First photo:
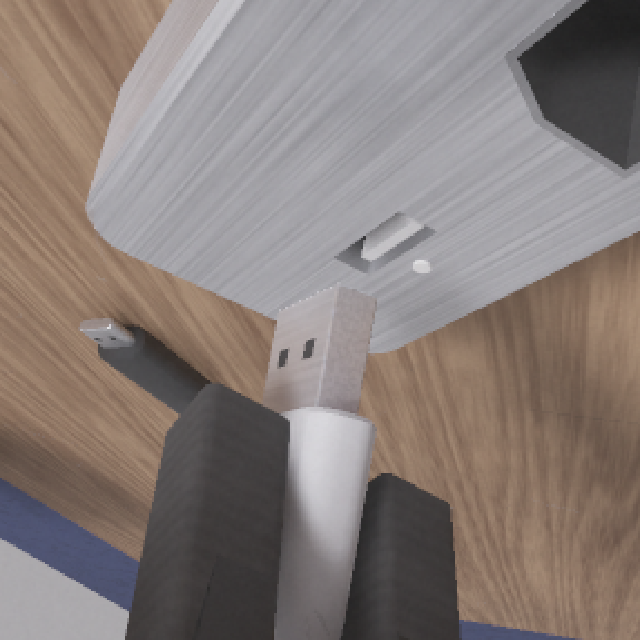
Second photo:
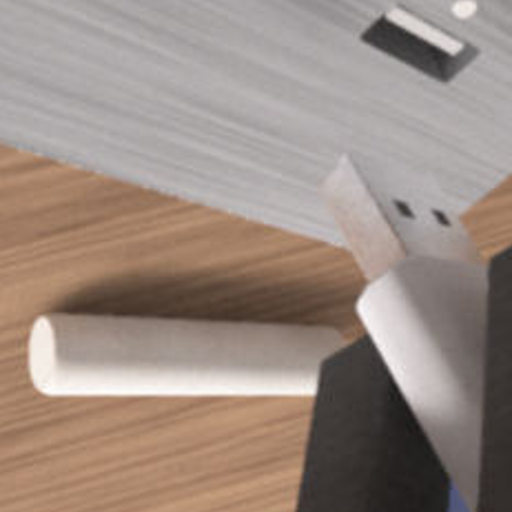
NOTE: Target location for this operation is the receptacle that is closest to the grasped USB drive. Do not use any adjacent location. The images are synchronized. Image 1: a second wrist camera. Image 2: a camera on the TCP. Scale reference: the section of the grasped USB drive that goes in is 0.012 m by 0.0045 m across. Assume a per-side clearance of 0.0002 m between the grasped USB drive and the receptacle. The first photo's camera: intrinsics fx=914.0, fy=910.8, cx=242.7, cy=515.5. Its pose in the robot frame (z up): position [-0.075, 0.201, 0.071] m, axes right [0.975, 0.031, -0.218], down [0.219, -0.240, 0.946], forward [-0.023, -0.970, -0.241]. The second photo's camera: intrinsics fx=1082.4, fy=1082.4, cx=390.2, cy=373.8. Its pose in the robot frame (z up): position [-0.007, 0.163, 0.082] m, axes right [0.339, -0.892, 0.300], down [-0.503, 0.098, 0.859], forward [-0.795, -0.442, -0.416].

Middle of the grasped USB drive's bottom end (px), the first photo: [325, 303]
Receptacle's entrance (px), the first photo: [383, 245]
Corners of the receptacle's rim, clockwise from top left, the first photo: [333, 257], [399, 211], [438, 231], [369, 275]
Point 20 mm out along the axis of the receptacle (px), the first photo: [347, 416]
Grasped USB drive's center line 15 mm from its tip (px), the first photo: [299, 453]
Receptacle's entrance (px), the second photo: [422, 45]
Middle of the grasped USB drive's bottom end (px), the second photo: [376, 181]
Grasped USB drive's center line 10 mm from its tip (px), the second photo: [429, 270]
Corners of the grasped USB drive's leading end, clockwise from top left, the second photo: [347, 151], [433, 175], [401, 208], [314, 187]
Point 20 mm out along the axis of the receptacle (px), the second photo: [497, 220]
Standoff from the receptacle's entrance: 12 mm
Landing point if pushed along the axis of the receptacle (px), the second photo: [338, 81]
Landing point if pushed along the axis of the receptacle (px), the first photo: [348, 199]
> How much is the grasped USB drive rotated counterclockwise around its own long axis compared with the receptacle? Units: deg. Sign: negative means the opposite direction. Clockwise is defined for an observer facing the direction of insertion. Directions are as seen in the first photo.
0
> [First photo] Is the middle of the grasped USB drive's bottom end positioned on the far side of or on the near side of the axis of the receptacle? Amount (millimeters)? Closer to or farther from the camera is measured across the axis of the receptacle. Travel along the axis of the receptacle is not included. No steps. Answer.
7 mm to the near side
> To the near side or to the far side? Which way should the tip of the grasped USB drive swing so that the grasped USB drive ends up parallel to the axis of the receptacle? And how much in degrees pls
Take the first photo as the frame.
9 degrees to the far side
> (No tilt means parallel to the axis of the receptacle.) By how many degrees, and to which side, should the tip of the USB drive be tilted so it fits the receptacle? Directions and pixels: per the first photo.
2° to the right
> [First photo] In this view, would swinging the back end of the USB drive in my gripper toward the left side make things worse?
No
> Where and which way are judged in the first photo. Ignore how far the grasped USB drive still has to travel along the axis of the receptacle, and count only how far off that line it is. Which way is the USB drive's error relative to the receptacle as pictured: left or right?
Left
